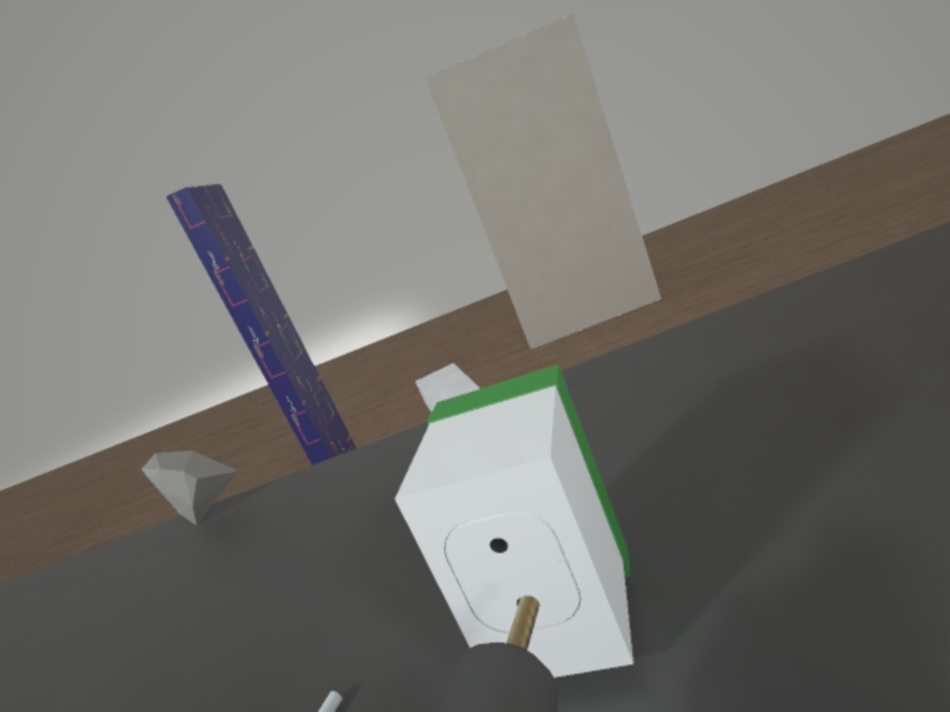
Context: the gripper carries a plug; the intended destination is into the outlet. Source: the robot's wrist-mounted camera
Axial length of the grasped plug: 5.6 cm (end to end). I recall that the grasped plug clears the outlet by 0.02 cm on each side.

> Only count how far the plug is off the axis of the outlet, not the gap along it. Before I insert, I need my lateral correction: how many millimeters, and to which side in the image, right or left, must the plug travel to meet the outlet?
5 mm, left

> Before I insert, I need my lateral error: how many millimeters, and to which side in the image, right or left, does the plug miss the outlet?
5 mm, right

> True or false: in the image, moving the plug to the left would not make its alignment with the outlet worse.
True

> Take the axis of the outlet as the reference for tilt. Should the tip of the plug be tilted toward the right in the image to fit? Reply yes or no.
no

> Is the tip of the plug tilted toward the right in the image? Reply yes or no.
yes

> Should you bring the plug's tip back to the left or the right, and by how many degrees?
The left, 9°

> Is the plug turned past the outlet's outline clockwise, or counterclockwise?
clockwise

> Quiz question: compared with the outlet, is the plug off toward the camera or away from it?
Toward it

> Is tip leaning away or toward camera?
toward

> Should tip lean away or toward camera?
away
